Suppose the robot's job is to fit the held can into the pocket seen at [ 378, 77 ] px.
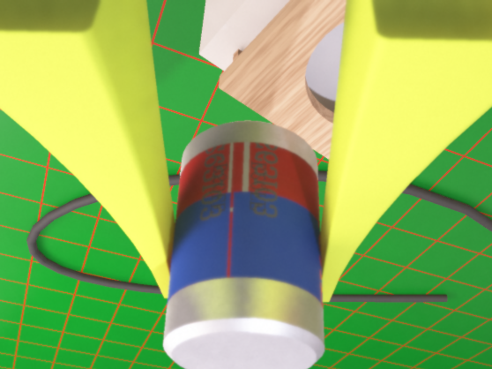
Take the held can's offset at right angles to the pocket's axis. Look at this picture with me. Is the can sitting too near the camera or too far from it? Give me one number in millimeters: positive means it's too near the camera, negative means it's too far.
+5.2 mm
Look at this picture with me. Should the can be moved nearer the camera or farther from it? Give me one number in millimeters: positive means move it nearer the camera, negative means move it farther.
-5.2 mm
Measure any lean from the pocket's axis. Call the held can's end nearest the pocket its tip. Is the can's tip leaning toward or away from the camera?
It's leaning toward the camera.
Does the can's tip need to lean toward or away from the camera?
It needs to lean away from the camera.
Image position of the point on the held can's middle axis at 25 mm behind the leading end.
(247, 236)
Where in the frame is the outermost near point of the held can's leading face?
(241, 120)
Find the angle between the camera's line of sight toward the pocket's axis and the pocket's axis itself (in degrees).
39.2
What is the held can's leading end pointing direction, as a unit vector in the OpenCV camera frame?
[0.02, -0.88, 0.47]
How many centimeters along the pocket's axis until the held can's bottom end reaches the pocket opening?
3.95 cm
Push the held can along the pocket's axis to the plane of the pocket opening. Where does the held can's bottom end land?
(253, 74)
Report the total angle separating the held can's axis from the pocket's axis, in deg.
5.5
